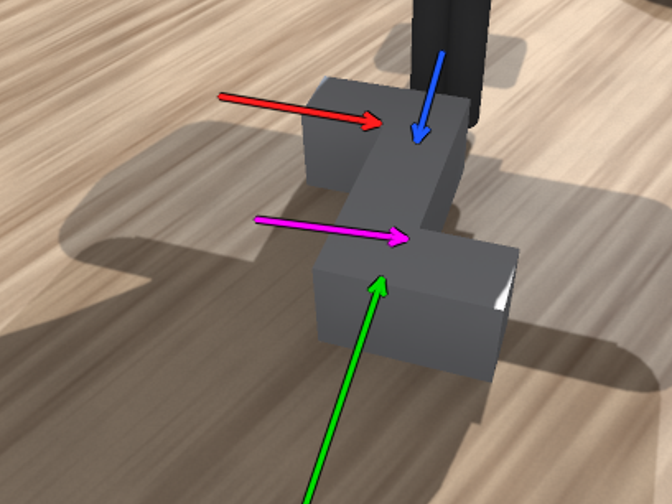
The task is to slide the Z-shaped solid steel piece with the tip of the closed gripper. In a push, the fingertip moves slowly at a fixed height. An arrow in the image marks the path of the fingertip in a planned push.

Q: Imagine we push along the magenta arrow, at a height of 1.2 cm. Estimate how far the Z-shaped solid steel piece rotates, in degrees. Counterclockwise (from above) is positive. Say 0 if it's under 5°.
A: 28

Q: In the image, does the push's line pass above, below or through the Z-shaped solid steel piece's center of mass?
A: Below it

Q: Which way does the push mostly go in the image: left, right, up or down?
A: right
